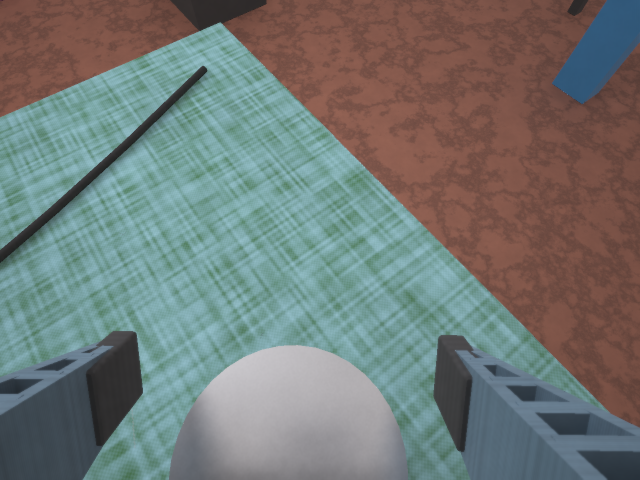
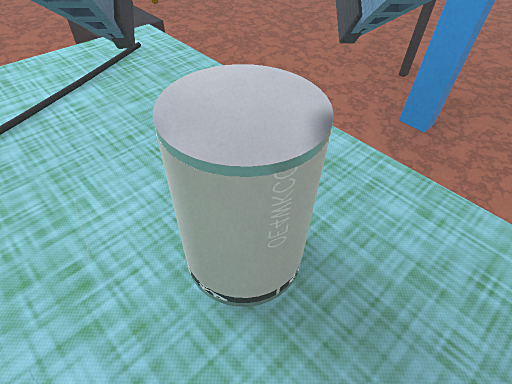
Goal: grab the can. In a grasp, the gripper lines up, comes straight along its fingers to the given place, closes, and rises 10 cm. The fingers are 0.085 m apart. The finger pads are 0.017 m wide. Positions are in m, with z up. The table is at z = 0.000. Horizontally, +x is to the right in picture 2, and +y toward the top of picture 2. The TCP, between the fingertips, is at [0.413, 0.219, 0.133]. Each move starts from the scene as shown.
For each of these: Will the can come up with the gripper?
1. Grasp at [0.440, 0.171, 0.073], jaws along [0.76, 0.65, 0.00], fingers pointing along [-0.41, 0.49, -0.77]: No
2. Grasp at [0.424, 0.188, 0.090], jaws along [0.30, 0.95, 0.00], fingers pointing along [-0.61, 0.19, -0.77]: Yes
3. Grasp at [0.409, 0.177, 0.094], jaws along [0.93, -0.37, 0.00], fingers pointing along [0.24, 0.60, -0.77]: Yes
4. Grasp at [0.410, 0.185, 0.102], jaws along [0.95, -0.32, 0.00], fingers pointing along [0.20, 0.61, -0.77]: Yes
